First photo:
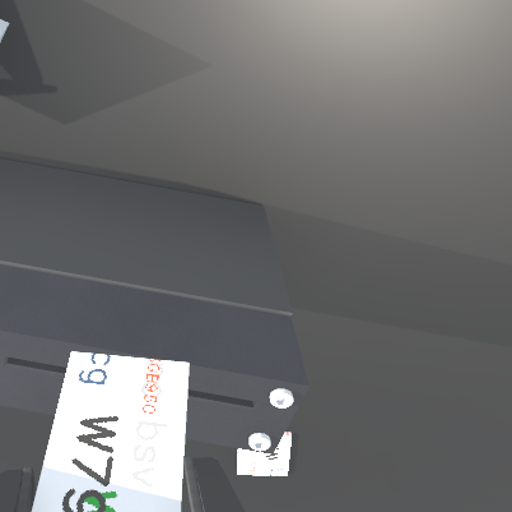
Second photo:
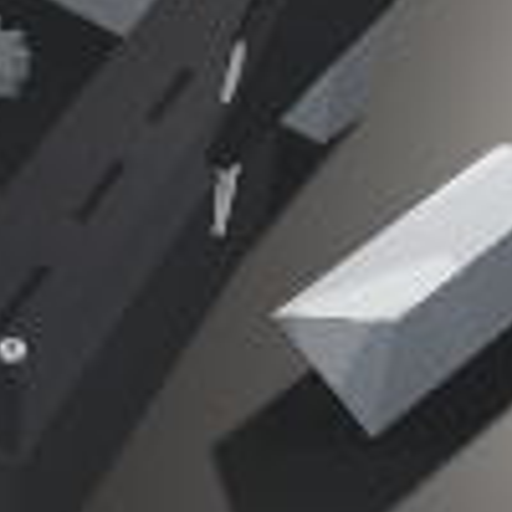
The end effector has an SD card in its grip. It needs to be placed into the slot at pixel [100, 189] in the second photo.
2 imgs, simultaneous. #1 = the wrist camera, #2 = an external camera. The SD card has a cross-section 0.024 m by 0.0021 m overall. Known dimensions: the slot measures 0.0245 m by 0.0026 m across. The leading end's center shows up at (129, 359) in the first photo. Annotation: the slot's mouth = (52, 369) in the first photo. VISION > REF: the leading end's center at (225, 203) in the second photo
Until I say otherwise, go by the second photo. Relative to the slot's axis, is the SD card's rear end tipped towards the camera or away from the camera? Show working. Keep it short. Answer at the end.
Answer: If it were straight, the SD card would be seen about 51° from end-on
It's seen about 57° from end-on
Its rear end leans 57 - 51 = 6° away from the camera, so its leading end points towards the camera
Answer: away
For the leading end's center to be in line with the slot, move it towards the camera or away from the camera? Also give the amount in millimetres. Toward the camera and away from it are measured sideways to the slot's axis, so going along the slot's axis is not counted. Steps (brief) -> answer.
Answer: The second photo: leading end at (225, 203), slot at (100, 189)
The first photo: leading end at (129, 359), slot at (52, 369)
Let g be the gap along the axis, d the offset away from the second photo's camera, and s the offset to the right in the second photo
s ≈ 26.9 mm
In the second photo it looks -0.4 mm out along the axis: 0.78 g + 0.62 d - 0.02 s = -0.4
In the first photo it looks 14.9 mm across the axis (right is positive): -0.95 d - 0.32 s = 14.9
Solving: g = 19.8 mm, d = -24.7 mm
Answer: away, 24.7 mm
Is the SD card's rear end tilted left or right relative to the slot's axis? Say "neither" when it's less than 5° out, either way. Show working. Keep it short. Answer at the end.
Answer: Leading end at (225, 203)
30 mm back along its center line: (233, 79)
If it were straight, that would be at (240, 88)
The difference has a component of 8.1 px left
At about 5.0 px/mm, that's 8.1 / 5.0 = 1.6 mm
Its rear end leans asin(1.6 / 30) = 3° that way, so its leading end points right
Answer: neither
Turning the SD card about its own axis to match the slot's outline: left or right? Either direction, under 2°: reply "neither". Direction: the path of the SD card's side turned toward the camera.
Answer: left
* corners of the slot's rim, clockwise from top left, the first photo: (6, 358), (99, 375), (98, 381), (6, 364)
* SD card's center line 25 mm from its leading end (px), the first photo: (109, 488)
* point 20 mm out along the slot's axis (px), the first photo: (40, 443)
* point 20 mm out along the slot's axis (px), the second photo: (107, 118)
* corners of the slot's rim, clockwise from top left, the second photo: (117, 158), (127, 161), (83, 222), (72, 218)
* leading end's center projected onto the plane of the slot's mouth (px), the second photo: (215, 275)
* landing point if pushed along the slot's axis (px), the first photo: (132, 288)
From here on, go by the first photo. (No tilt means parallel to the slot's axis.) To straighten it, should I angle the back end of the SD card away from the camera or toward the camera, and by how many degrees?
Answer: Toward the camera, 5 degrees
